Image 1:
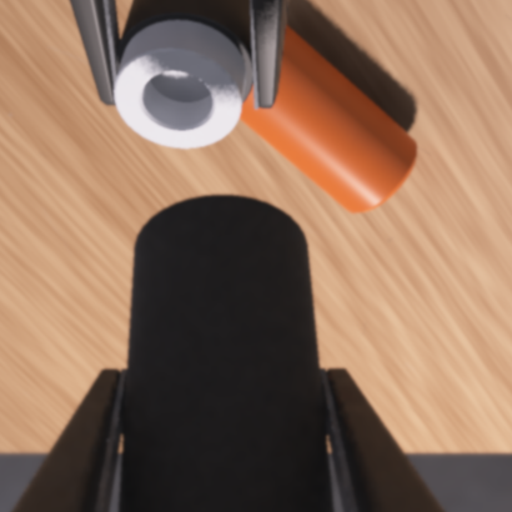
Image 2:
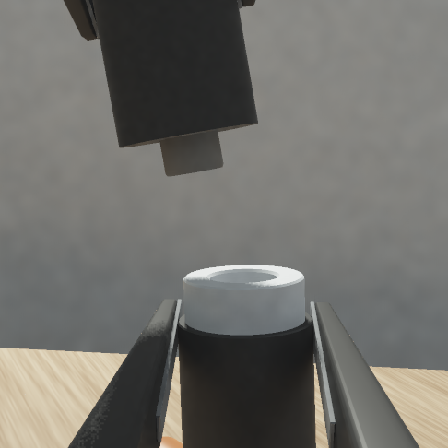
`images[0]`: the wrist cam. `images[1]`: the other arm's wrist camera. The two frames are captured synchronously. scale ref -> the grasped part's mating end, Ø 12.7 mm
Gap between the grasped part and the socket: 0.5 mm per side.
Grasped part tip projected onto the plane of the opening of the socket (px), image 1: (233, 142)

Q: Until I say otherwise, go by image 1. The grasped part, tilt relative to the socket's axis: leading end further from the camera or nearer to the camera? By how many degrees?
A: Further, 1°
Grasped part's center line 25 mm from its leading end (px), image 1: (221, 334)
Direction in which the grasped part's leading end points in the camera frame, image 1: [0.05, -0.74, 0.67]

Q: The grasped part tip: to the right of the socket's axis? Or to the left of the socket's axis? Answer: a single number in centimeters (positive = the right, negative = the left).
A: 1.2
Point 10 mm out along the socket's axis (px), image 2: (241, 226)

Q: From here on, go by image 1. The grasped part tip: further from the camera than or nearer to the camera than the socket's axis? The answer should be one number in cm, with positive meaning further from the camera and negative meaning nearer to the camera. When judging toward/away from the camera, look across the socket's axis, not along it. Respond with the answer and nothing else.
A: 0.8

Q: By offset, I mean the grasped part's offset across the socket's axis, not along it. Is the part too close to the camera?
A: No.
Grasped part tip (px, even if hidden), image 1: (219, 221)

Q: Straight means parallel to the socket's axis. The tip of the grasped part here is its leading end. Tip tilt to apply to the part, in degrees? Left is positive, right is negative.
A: -8°

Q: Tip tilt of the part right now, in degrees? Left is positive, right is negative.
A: +8°
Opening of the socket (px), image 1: (176, 101)
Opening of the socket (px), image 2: (243, 275)
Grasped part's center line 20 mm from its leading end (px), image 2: (178, 79)
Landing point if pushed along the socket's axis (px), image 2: (198, 267)
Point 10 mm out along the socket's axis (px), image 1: (168, 137)
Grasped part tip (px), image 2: (194, 171)
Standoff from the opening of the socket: 2.1 cm
